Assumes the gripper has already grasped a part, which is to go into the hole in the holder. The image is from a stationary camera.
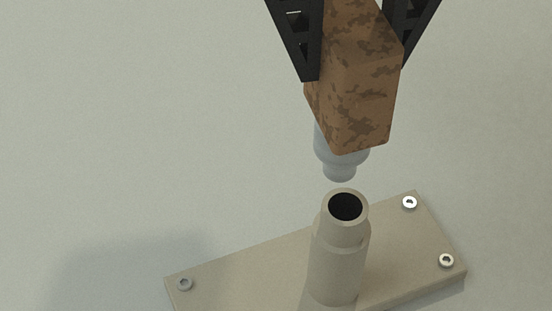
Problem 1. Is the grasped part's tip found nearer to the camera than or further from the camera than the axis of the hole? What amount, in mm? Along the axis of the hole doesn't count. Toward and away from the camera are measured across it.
3.3 mm further

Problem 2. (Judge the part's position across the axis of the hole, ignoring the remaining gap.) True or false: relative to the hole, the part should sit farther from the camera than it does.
False

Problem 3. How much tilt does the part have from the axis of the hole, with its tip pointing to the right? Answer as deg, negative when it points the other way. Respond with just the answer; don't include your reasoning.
1

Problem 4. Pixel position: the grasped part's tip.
(339,169)

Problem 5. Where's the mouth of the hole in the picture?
(345,206)

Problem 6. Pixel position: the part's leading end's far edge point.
(341,157)

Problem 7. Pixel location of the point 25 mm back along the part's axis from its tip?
(345,109)

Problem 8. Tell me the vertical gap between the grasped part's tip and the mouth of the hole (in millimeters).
12.1

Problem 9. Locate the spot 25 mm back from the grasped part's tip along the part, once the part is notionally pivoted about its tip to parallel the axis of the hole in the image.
(347,109)

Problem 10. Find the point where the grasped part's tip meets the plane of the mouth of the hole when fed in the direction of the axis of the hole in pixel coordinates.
(335,195)
